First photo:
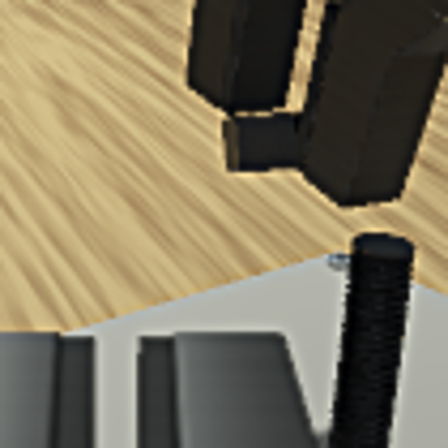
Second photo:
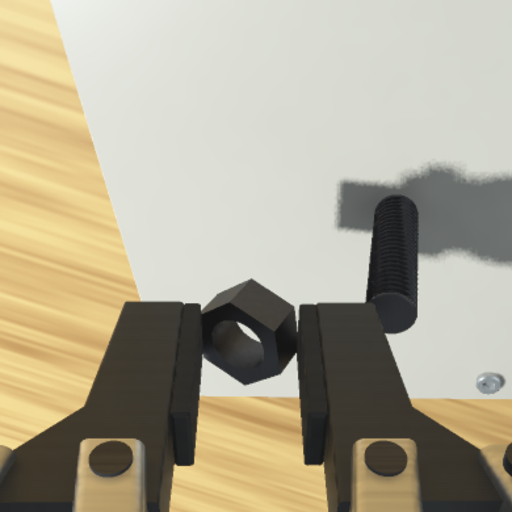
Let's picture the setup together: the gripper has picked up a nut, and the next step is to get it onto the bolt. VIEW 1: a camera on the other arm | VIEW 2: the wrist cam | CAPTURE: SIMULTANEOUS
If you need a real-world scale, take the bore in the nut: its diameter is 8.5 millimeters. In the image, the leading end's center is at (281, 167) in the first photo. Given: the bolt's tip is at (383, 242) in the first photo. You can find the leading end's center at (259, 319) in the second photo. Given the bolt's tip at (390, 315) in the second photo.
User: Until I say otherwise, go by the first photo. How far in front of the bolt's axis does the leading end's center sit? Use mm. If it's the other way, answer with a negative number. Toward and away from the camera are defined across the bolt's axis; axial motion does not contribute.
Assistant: -14.0

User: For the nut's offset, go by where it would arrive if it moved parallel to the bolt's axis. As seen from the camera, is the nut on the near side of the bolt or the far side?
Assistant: far

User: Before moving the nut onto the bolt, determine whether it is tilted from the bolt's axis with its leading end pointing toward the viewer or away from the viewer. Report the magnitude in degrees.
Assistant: 13° toward
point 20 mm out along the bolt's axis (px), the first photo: (402, 76)
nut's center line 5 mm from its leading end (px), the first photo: (278, 127)
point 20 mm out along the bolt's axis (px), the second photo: (385, 409)
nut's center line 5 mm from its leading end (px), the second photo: (243, 338)
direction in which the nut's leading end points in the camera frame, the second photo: [0.44, -0.54, 0.72]
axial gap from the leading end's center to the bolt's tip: 3.5 mm
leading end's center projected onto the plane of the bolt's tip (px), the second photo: (263, 305)
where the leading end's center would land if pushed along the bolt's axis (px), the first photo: (279, 193)
